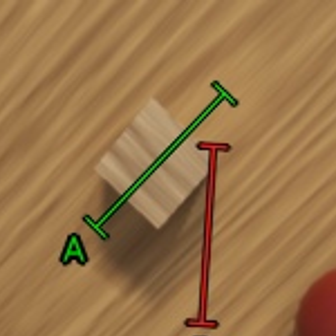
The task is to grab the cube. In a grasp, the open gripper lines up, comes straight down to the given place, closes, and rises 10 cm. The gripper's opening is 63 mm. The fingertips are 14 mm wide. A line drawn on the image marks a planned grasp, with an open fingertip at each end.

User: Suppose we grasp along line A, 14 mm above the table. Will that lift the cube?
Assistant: Yes
